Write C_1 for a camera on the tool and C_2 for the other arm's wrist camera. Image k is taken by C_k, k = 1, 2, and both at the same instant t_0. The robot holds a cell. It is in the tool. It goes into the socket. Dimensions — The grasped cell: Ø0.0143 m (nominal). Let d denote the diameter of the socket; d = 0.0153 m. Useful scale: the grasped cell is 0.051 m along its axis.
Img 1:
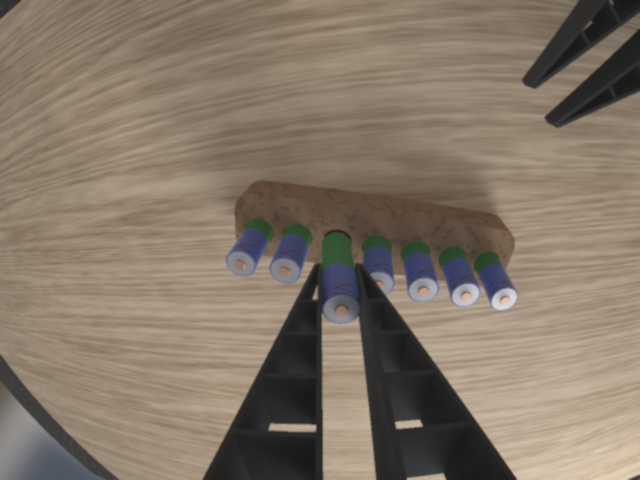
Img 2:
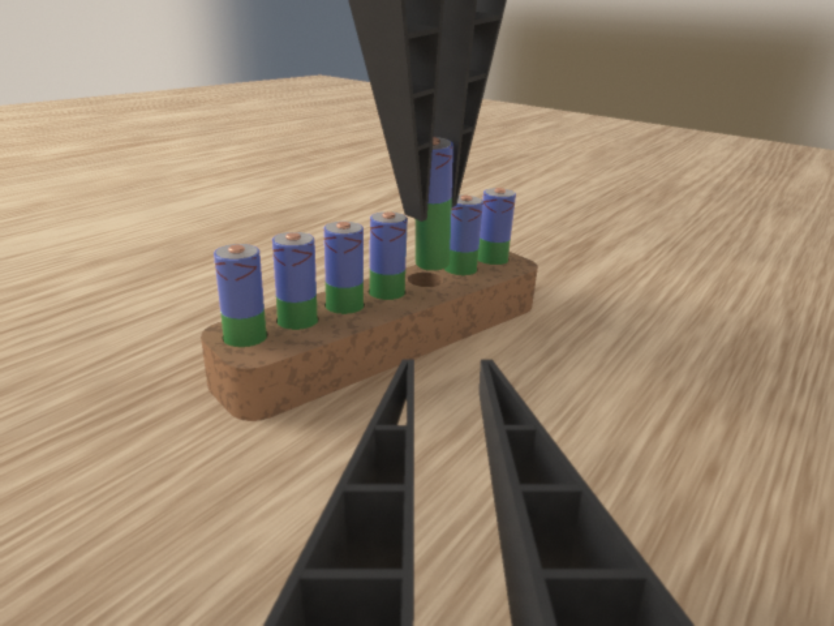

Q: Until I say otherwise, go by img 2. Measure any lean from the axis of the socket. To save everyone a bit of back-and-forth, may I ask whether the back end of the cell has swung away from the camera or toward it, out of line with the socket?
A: Toward
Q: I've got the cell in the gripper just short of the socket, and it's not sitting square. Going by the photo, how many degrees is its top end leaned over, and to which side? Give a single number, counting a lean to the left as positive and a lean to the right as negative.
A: 2.7°
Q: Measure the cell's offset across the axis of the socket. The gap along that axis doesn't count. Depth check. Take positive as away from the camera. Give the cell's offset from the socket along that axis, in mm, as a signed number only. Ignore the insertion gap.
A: -2
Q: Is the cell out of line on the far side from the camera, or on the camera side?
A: On the camera side, 2 mm.
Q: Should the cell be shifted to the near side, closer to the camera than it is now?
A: No
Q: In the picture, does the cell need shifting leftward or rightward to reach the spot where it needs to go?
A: It needs shifting leftward.
